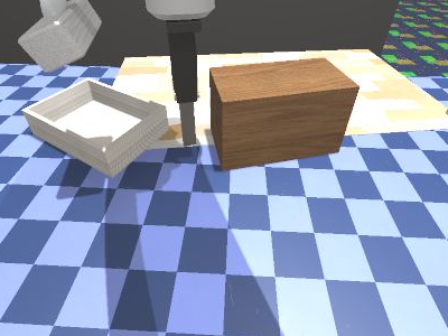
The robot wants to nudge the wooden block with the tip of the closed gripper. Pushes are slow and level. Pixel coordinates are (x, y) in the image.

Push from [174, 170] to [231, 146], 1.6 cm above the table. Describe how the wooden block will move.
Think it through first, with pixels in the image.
In the image, it goes mostly right.
The center of mass is at [275, 111]. Projected to the push's height, it's at [273, 129].
The push's line passes through the center of mass.
Pushing right, through the center of mass, slides it with almost no turn.
Answer: It slides along with almost no turn.
